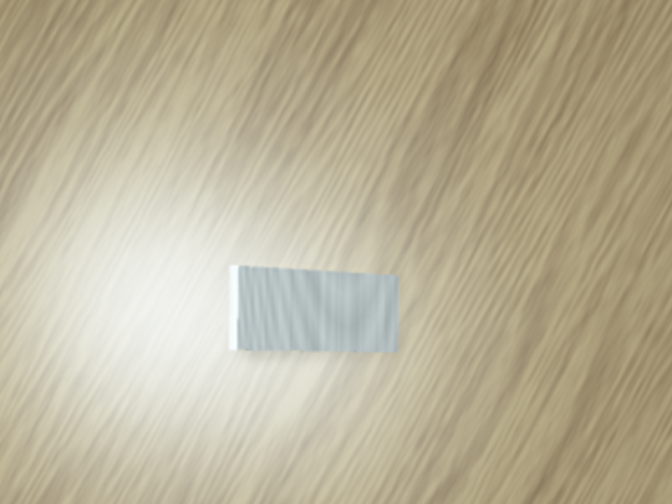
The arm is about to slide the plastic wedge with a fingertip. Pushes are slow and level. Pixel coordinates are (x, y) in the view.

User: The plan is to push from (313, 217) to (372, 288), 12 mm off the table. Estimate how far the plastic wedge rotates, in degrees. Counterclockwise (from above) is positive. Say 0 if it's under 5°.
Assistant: -15
